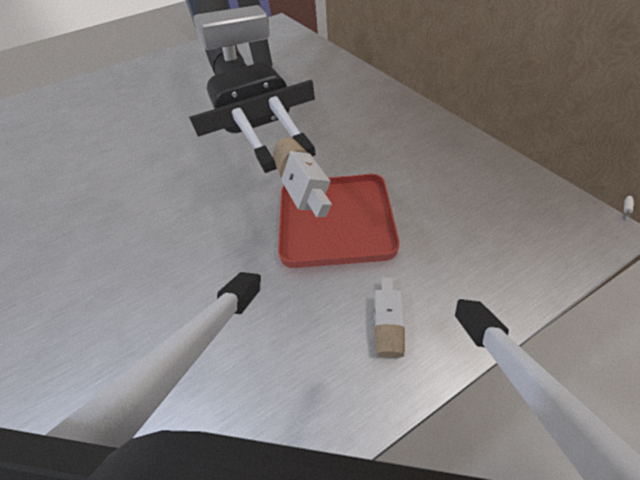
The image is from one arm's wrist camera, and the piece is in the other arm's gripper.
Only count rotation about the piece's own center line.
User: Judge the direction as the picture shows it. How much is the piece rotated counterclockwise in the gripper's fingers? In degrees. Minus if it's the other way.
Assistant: -29.1
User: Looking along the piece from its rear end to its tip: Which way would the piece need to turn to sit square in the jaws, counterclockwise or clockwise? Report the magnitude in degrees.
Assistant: clockwise, 29.1°
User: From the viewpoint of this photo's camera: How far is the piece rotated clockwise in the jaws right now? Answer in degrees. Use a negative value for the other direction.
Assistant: 29.1
